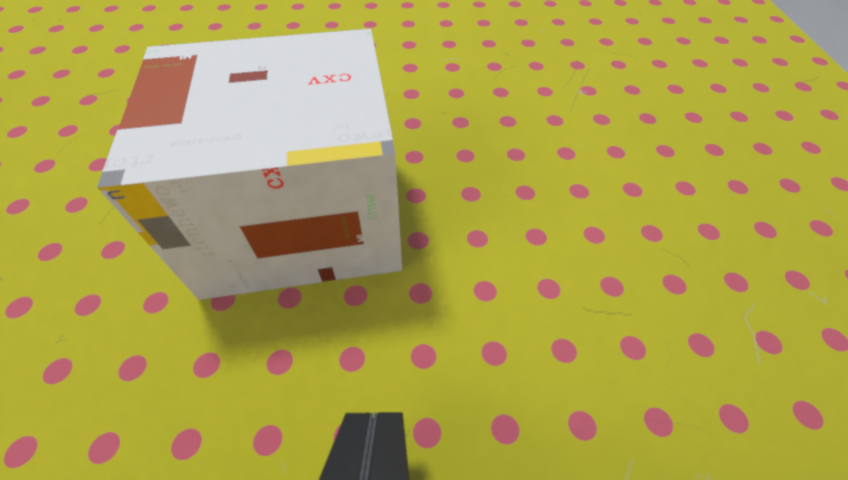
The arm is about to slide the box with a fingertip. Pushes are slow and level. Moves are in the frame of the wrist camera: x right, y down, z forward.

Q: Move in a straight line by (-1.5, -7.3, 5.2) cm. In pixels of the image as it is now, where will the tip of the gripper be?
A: (350, 178)

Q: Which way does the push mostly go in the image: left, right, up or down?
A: up

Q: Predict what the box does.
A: It slides, and turns counterclockwise by about 35° (seen from above).
